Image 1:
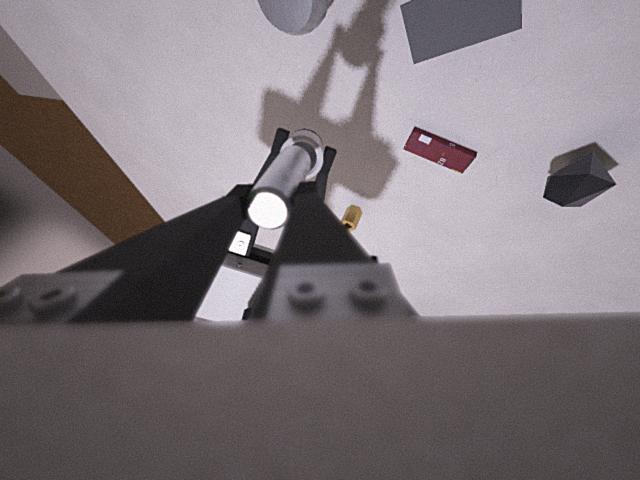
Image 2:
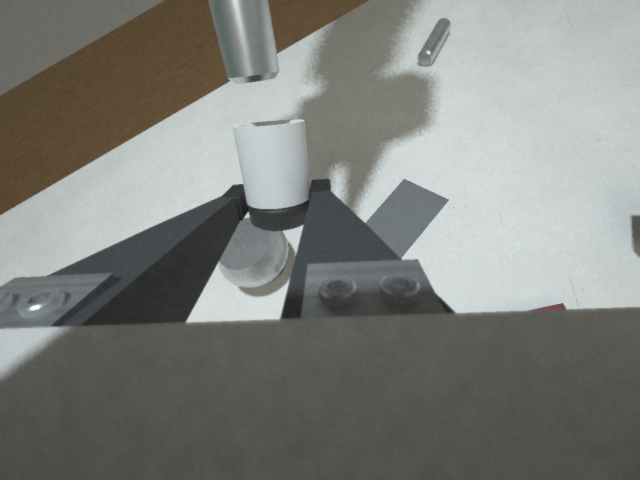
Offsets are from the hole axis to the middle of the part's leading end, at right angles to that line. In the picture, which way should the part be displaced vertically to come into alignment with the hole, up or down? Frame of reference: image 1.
Down
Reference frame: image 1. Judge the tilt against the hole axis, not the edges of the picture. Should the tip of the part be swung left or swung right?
It should be swung left.
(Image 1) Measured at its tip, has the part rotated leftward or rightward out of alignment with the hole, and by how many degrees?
Rightward, 4°
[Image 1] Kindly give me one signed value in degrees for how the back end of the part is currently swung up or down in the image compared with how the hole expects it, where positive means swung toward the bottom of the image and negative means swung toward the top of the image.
+5°
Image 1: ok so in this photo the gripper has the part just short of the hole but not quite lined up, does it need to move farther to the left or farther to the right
farther to the right
